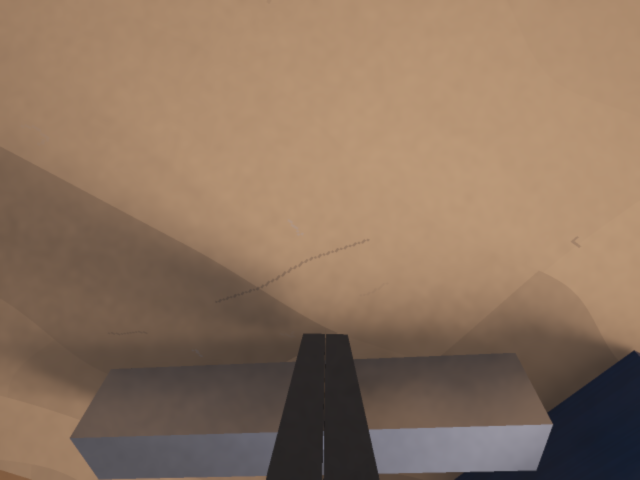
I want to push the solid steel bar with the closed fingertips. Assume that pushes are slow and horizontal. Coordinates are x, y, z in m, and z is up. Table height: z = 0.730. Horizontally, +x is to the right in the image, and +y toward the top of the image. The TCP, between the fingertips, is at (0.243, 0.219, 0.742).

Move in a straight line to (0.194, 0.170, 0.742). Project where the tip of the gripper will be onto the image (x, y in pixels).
(188, 444)

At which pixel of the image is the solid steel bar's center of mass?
(307, 415)

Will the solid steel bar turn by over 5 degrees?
Yes

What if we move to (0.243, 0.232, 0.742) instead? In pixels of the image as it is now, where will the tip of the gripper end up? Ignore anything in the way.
(325, 317)

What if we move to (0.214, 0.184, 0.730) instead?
(246, 391)
